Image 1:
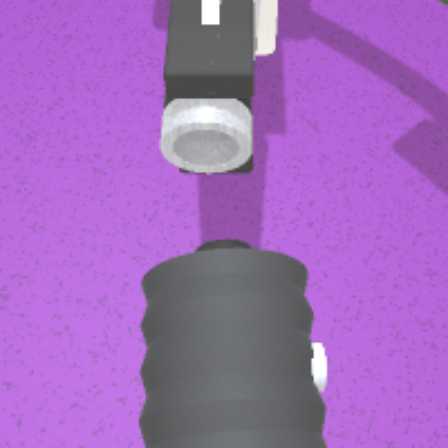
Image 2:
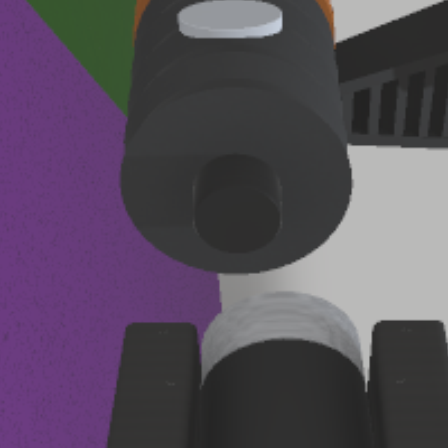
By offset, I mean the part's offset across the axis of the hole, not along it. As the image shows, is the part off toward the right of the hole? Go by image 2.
No
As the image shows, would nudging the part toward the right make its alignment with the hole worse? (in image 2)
No
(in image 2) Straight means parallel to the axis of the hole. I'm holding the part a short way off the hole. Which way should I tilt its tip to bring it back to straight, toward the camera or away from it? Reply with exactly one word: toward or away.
toward
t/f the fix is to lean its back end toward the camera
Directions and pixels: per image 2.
false
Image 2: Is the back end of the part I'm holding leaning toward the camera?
Yes.
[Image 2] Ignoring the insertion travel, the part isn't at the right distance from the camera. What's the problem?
It's too close to the camera.
